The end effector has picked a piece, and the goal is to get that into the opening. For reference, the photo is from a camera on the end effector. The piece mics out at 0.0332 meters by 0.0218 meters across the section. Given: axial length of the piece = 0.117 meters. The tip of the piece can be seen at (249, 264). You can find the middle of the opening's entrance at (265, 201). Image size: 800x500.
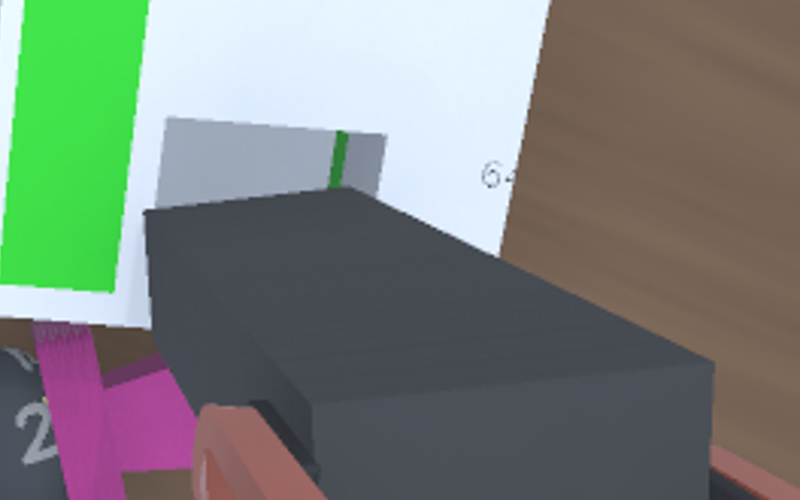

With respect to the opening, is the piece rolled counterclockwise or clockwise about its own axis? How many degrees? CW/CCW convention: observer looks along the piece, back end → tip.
counterclockwise, 11°
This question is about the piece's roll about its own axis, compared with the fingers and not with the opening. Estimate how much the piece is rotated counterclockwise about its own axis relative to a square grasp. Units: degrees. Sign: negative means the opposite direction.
11
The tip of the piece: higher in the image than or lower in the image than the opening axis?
lower
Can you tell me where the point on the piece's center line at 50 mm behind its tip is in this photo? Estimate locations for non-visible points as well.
(322, 332)
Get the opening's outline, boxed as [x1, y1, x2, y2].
[147, 116, 387, 283]
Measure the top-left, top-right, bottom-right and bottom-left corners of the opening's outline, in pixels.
(166, 116), (387, 134), (361, 283), (147, 266)
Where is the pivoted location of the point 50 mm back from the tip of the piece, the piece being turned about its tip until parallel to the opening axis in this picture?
(322, 332)
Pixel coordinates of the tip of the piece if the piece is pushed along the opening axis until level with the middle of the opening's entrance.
(245, 261)
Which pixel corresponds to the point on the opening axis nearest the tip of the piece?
(268, 203)
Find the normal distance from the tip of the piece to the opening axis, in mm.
10.2 mm
